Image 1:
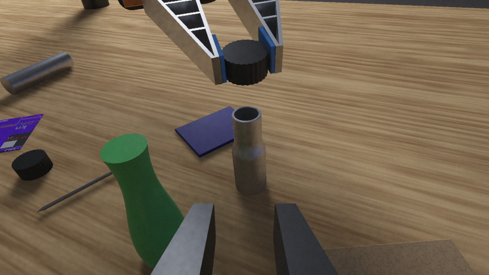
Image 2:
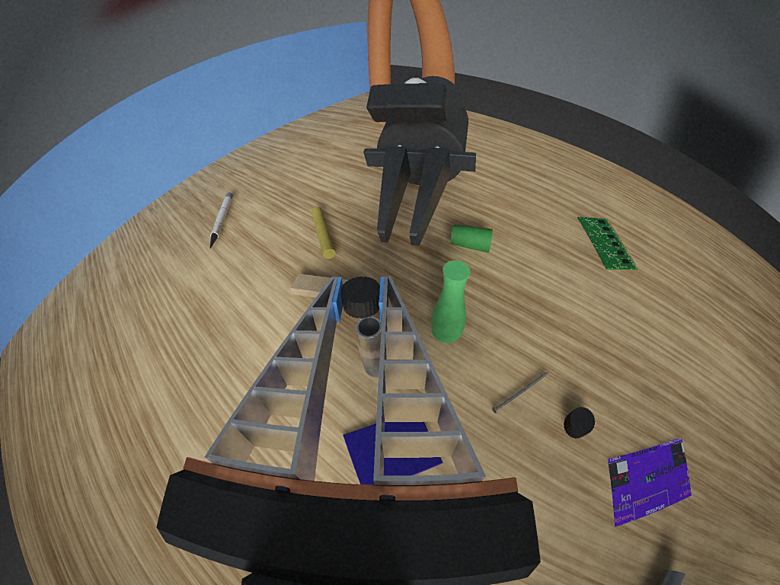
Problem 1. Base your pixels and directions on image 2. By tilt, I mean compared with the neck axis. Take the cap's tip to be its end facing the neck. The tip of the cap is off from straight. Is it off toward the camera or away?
toward
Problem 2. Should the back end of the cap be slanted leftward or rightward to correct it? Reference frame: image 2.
It should be slanted leftward.
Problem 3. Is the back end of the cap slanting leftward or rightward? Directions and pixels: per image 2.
It slants rightward.
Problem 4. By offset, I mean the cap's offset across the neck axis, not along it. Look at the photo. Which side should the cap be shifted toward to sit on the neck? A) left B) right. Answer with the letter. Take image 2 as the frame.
B
